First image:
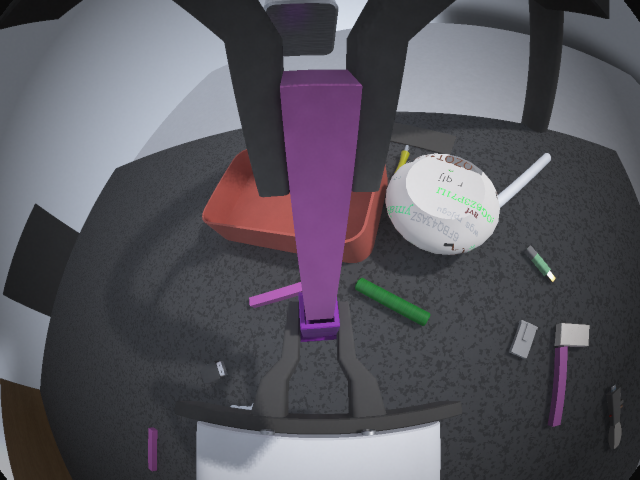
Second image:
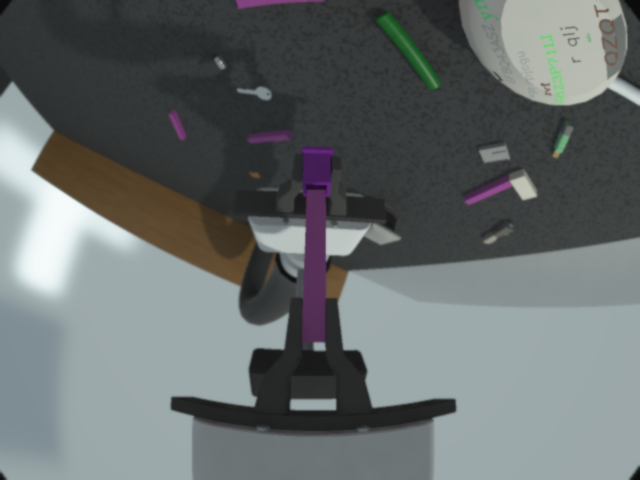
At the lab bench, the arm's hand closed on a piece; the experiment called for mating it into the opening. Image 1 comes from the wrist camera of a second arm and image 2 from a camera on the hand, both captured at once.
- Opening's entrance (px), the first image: [318, 309]
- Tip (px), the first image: [318, 306]
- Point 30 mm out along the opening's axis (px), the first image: [319, 277]
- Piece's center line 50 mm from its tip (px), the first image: [318, 201]
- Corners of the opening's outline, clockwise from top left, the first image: [303, 296], [331, 294], [334, 322], [305, 324]
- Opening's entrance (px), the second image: [316, 190]
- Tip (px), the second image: [316, 195]
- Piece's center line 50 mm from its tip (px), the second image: [314, 290]
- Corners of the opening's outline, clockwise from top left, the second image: [305, 184], [327, 185], [326, 195], [306, 194]
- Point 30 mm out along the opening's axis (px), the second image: [315, 244]
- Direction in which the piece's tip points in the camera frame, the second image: [0.01, -0.92, 0.40]
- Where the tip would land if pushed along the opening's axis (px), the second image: [316, 190]
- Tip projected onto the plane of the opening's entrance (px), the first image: [318, 309]
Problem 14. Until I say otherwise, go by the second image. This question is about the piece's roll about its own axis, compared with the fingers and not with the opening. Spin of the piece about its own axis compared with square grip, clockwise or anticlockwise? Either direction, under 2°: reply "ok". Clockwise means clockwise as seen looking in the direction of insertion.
ok
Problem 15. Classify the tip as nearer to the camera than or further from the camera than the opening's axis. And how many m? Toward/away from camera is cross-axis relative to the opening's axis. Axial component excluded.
0.0000 m
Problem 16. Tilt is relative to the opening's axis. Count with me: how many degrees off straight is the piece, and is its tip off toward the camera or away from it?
6 degrees, away from the camera.
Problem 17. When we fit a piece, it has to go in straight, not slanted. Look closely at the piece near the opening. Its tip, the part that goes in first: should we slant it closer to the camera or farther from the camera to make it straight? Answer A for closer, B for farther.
A
